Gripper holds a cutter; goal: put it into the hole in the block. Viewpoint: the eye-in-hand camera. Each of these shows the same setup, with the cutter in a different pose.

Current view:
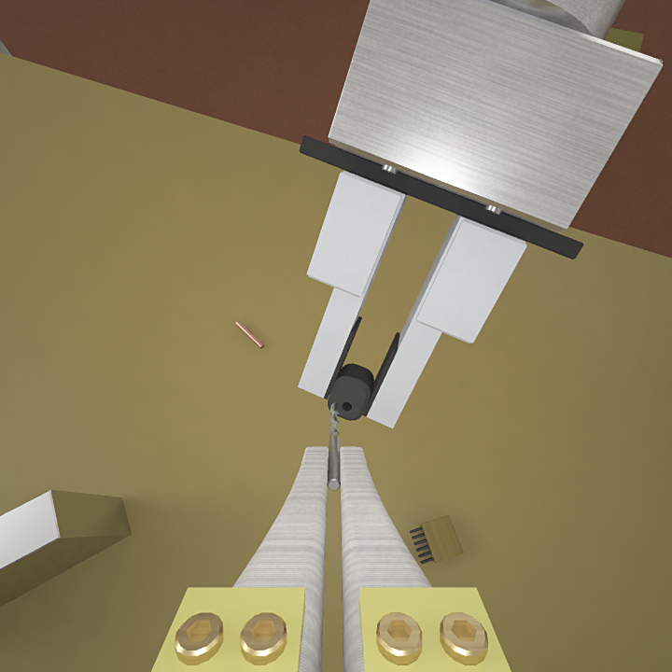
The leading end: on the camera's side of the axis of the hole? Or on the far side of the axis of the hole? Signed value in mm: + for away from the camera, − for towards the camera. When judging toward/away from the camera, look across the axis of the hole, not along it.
-1.6

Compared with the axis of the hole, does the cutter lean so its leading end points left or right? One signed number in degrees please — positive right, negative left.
-9

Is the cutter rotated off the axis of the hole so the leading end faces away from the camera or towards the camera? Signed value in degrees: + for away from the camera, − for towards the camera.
7

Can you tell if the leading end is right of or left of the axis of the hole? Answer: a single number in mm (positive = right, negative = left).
-5.0

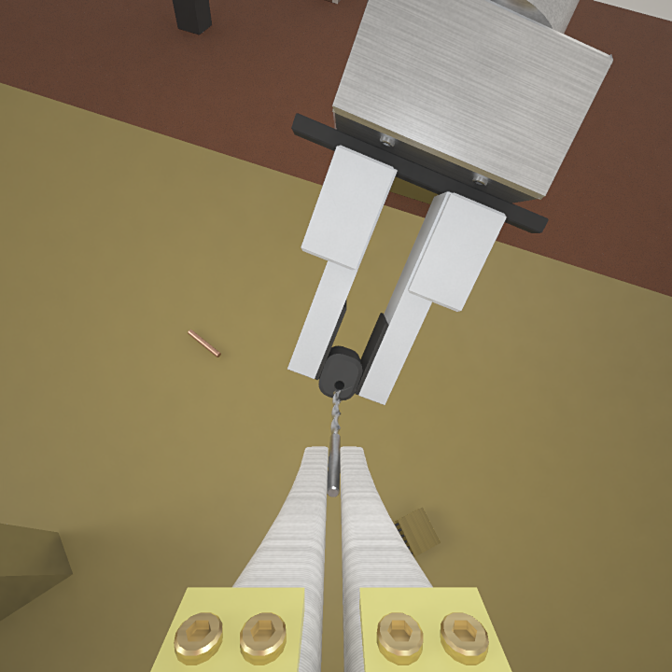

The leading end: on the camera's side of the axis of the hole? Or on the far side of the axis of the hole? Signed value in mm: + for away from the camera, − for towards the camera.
0.6

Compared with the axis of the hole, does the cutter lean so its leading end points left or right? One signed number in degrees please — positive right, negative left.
2

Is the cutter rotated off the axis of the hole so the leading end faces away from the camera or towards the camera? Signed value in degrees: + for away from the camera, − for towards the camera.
-10

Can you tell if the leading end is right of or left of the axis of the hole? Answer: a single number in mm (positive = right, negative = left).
-0.9

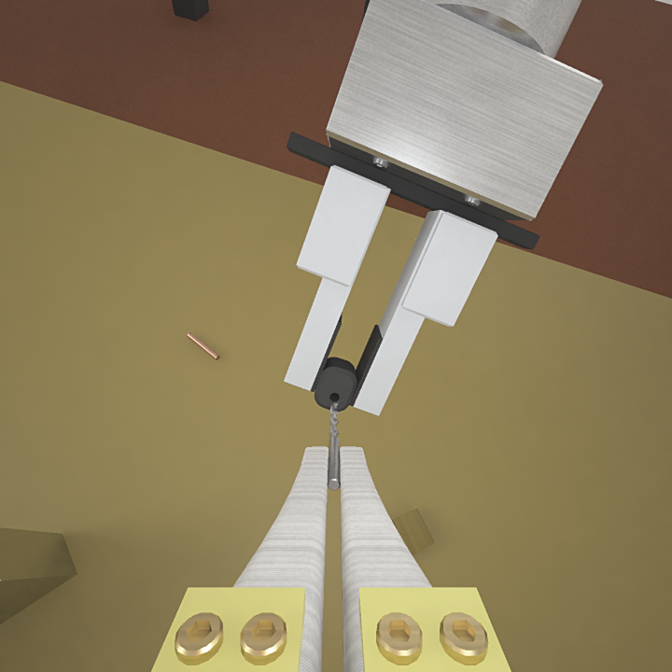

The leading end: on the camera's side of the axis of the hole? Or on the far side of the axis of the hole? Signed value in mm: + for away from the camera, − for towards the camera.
0.0

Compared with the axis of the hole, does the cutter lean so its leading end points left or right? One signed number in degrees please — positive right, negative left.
0

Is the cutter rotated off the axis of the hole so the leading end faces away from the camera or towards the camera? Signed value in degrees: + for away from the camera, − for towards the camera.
0

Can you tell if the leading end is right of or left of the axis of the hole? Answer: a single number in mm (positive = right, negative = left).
0.0

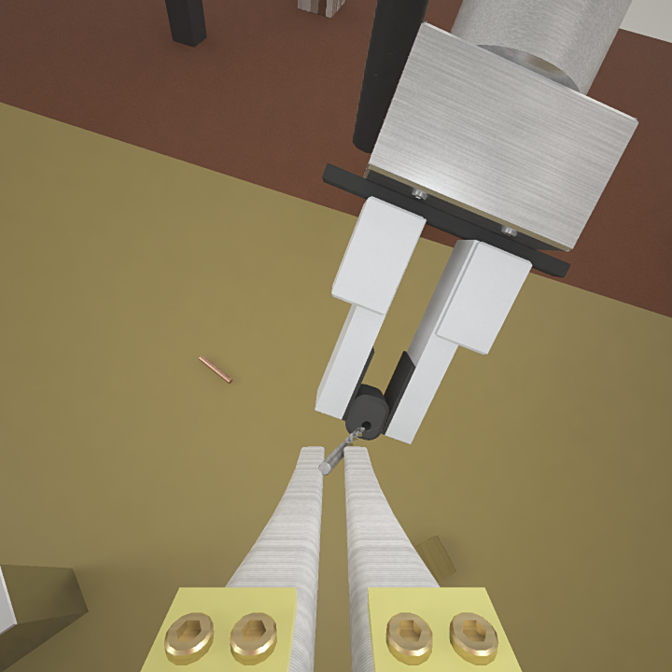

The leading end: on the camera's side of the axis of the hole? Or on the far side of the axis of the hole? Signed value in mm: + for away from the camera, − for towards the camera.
-1.4

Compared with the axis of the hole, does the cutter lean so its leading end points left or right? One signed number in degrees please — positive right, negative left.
12

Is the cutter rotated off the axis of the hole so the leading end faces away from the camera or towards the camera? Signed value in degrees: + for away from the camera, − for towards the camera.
16

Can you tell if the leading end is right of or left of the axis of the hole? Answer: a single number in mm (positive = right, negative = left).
-2.5

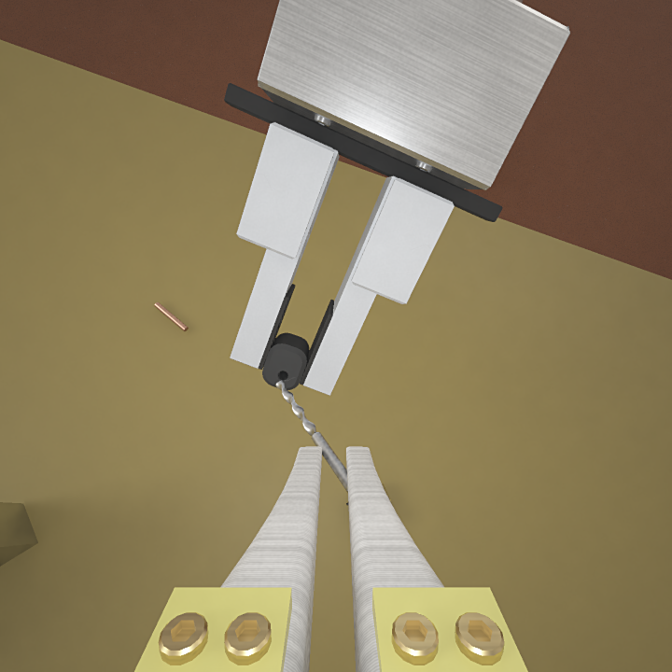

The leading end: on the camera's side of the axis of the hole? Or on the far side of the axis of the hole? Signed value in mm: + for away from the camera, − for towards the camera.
-1.2

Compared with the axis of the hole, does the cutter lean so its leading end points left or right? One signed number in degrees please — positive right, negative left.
-33

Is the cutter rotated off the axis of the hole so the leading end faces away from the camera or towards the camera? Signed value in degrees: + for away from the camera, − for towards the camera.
-4

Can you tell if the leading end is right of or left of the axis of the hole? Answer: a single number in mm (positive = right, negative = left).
-0.4

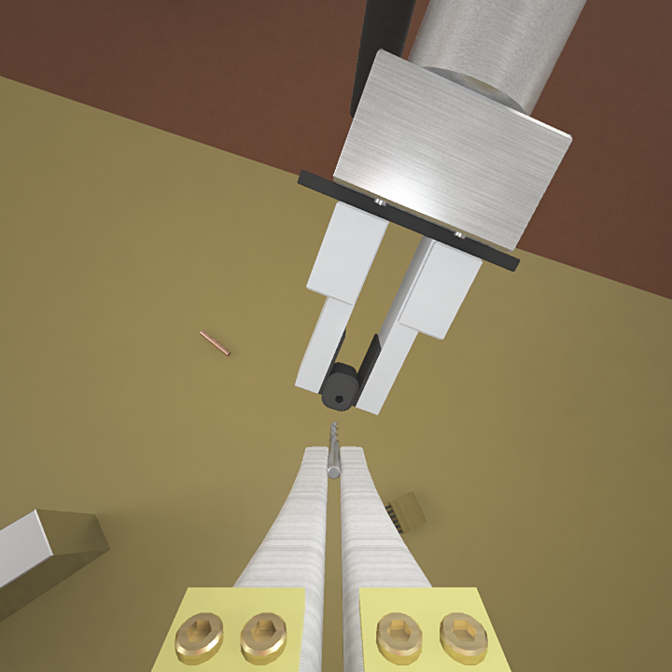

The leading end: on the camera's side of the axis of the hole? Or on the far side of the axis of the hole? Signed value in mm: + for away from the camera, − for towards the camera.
-3.1

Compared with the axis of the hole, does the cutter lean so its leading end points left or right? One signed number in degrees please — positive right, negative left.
0

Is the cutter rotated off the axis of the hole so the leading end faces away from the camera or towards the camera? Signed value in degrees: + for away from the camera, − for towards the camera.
15

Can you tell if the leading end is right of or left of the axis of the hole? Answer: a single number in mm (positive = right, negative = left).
-2.1
